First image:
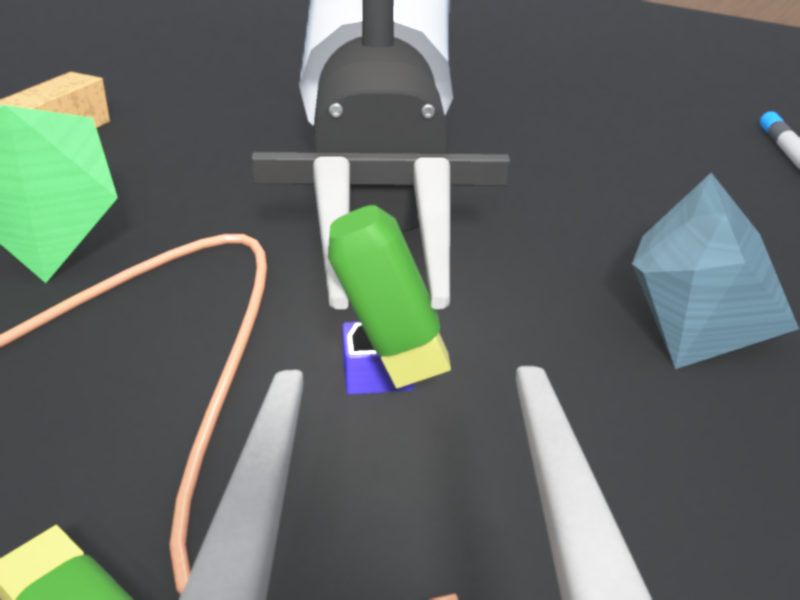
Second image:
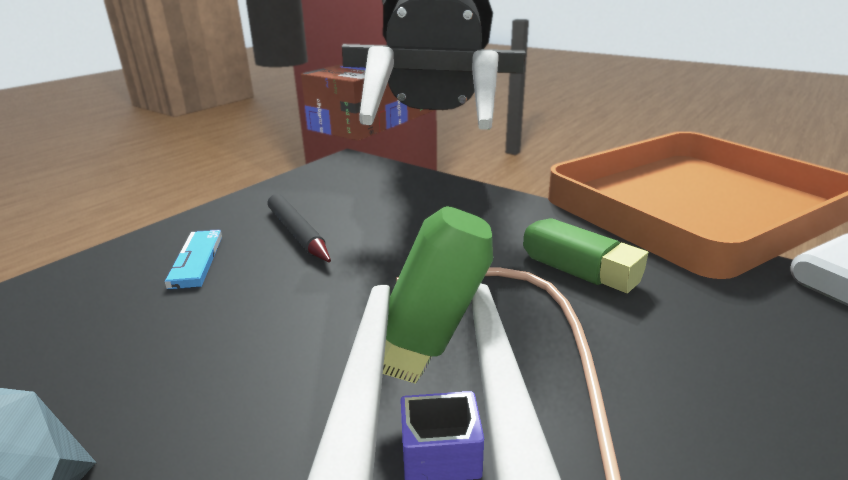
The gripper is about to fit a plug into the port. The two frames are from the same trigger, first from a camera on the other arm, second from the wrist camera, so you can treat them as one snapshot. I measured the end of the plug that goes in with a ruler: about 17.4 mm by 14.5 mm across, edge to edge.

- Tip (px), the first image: (422, 365)
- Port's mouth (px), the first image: (378, 337)
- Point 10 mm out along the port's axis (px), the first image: (378, 312)
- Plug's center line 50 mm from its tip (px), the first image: (359, 232)
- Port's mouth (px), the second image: (440, 416)
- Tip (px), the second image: (397, 362)
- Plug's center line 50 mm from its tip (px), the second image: (461, 233)
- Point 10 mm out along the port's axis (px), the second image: (440, 390)
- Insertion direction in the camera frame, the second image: [0.02, 0.88, 0.47]
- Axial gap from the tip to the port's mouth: 3.5 mm
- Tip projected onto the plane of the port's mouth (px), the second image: (398, 370)
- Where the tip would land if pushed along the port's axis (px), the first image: (421, 374)

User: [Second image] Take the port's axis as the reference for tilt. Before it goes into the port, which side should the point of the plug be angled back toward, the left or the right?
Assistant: It should be angled back toward the right.

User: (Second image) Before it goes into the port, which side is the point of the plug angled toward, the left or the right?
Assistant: It's angled toward the left.

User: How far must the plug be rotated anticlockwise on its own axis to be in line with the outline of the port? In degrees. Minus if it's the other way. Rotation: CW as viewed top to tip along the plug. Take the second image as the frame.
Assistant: 4.4

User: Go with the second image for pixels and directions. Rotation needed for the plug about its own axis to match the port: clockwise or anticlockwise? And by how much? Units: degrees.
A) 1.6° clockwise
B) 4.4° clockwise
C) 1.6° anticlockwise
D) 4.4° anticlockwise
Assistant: D

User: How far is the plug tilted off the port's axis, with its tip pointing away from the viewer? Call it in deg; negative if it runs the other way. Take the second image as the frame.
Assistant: 1.5

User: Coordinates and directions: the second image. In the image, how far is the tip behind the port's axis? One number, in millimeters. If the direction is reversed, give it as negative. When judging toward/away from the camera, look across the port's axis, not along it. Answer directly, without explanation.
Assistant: 20.0

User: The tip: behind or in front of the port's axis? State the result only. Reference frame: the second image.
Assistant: Behind

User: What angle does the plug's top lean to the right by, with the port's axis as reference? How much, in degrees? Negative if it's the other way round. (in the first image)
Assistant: -22.9

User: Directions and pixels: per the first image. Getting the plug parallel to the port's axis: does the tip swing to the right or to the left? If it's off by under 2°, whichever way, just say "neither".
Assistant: Left
